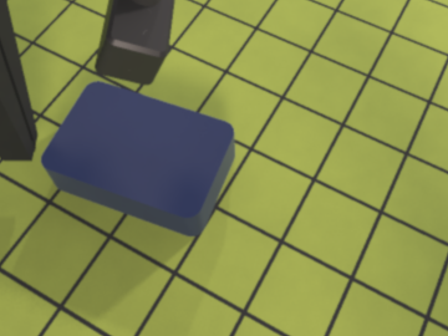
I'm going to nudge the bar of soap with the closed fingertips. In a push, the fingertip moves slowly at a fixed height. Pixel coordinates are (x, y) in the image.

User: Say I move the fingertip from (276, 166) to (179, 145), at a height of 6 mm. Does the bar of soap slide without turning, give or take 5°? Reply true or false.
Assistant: false
